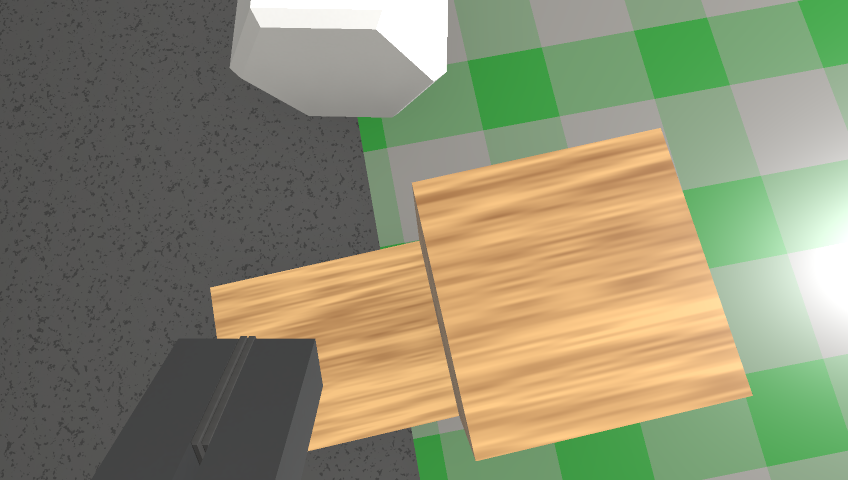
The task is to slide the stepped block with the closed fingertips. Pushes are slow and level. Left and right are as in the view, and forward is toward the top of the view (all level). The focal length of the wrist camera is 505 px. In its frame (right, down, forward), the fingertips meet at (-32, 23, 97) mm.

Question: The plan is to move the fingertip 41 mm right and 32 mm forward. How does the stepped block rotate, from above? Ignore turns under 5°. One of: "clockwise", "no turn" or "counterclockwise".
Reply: clockwise

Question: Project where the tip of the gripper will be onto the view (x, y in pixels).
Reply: (468, 196)

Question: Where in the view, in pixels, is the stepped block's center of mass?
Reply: (495, 309)

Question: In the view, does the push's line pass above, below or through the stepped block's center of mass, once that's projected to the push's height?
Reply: Above it
